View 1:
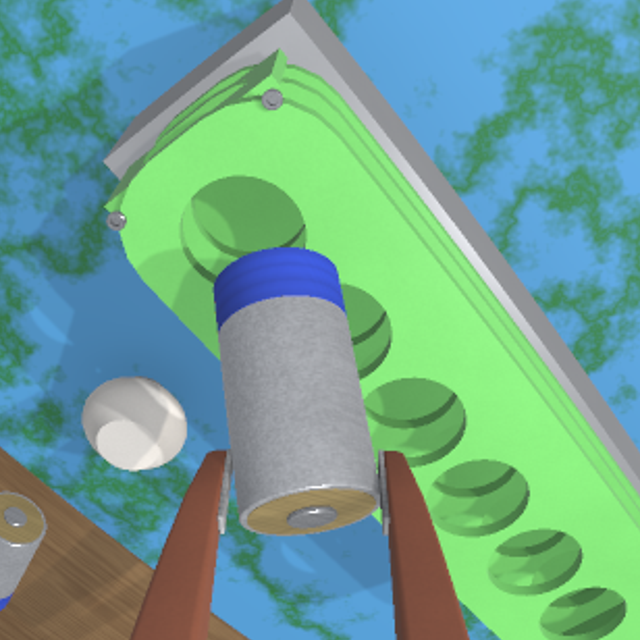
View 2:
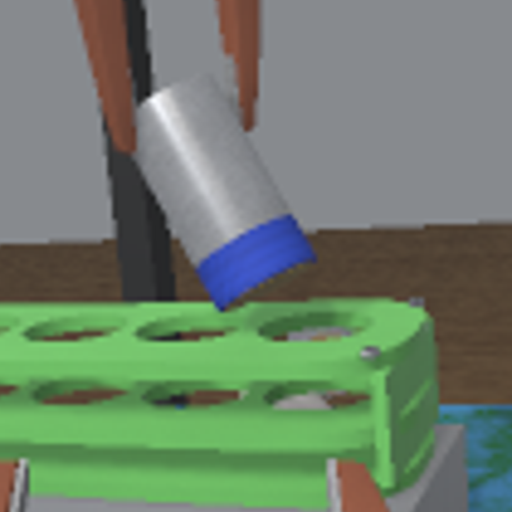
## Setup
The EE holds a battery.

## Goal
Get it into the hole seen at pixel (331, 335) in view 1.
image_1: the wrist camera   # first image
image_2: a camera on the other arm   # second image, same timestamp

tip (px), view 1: (275, 283)
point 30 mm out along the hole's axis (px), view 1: (329, 415)
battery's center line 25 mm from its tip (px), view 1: (292, 391)
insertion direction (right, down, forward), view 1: [0.02, -0.49, 0.87]
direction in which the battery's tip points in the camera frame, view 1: [-0.15, -0.84, 0.53]
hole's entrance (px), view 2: (191, 327)
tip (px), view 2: (269, 286)
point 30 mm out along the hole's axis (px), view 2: (177, 204)
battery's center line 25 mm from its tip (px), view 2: (217, 193)
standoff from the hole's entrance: 10.2 mm
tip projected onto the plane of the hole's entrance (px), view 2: (273, 329)
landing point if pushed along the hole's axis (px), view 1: (279, 261)
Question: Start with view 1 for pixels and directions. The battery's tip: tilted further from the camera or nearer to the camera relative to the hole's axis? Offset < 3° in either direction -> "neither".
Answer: nearer
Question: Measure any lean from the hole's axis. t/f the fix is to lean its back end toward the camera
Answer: true
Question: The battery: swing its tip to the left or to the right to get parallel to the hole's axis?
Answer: right
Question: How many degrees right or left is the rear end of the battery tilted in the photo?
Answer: 12° right.
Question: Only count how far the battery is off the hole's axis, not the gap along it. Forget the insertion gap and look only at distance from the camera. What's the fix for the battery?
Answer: Move it away from the camera.
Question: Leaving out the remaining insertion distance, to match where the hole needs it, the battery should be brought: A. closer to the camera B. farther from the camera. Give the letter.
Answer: B
